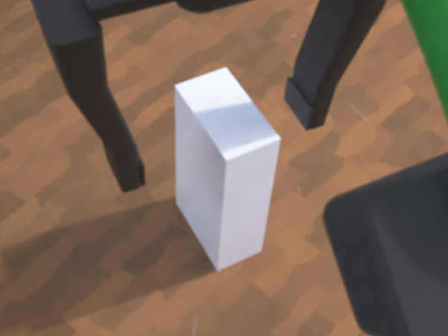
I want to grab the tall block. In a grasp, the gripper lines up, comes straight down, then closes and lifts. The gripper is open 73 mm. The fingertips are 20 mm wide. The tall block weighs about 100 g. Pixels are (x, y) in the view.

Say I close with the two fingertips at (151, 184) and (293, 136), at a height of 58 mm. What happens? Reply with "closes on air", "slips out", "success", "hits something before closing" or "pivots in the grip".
success
